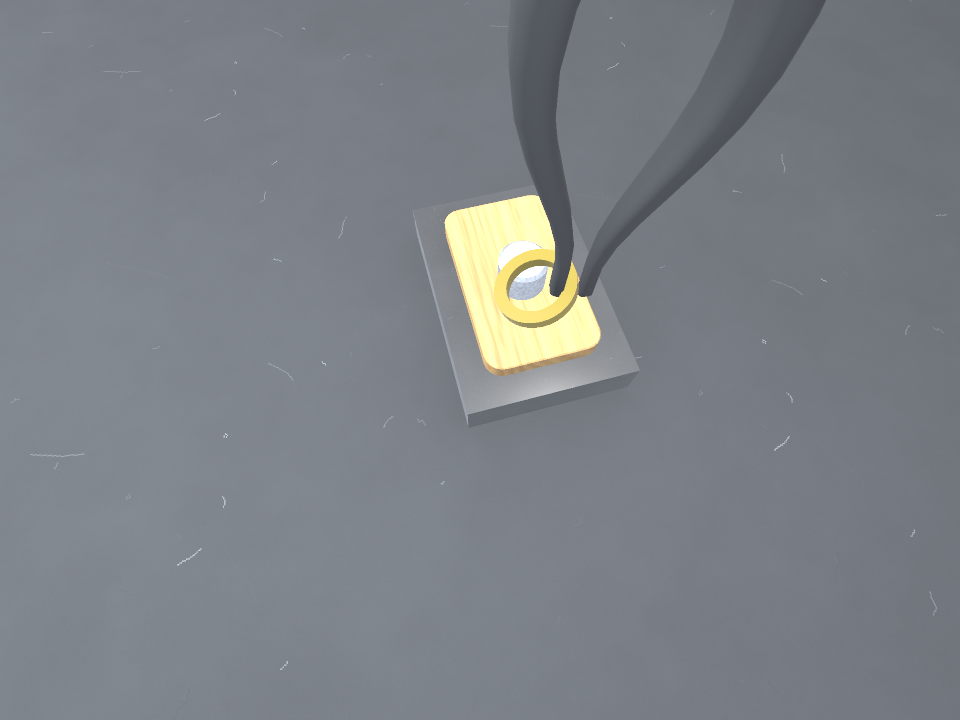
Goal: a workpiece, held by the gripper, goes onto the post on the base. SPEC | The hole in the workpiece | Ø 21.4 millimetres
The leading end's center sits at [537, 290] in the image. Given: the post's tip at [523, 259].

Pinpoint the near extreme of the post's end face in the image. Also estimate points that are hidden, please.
[520, 277]

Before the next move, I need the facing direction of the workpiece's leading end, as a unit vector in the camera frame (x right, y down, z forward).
[0.31, 0.37, 0.87]

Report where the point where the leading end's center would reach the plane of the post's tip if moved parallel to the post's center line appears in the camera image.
[534, 304]

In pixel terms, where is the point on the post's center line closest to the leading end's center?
[525, 244]

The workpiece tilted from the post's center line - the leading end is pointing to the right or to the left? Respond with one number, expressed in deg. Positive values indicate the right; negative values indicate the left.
17.7

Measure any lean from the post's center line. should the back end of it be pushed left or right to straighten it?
right

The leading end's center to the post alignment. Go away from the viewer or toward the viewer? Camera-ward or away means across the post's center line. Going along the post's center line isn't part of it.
Away

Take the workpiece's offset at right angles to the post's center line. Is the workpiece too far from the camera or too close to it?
Too close to the camera, by 20.3 mm.

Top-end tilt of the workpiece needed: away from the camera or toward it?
The top end needs tilting 4.5° away from the camera.

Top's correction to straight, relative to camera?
4.5° away from the camera.

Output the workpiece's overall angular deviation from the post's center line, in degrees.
18.2 deg
